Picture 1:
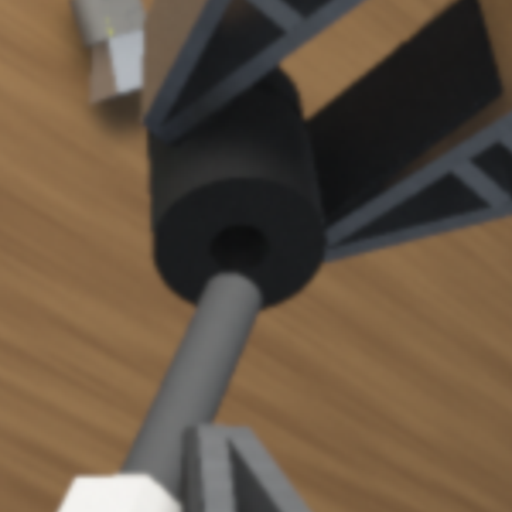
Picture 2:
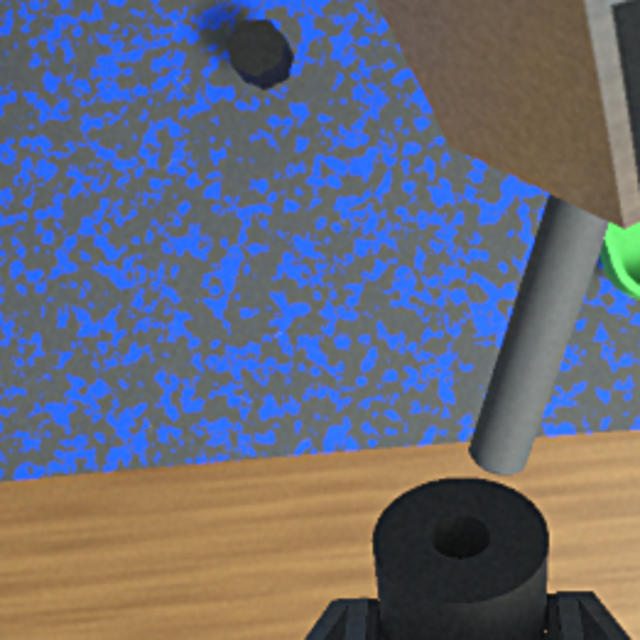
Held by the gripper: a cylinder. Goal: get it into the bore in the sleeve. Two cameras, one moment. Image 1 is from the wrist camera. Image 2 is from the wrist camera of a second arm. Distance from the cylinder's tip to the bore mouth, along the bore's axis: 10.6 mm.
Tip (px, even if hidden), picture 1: [234, 295]
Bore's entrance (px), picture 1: [239, 247]
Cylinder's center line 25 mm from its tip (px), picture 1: [152, 481]
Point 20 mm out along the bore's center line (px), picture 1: [255, 397]
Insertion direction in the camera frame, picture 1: [0.02, -0.68, 0.73]
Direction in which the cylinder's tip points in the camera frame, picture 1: [0.34, -0.60, 0.73]
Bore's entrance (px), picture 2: [460, 536]
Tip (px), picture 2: [495, 461]
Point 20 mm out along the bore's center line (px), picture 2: [454, 364]
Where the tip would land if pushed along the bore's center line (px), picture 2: [495, 547]
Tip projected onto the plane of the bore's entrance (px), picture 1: [226, 220]
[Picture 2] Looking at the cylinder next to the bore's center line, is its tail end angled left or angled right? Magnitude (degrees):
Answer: Right, 16°
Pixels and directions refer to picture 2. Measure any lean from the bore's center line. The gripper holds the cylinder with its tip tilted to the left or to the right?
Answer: The tip is tilted to the left.
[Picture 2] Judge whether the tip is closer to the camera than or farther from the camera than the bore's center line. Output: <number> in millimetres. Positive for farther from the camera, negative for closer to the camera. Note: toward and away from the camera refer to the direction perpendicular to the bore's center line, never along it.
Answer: -1.5
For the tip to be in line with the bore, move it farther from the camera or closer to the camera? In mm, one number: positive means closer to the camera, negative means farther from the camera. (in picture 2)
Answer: -1.5
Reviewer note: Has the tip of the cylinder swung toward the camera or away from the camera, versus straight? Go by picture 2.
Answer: The tip has swung 10° toward the camera.
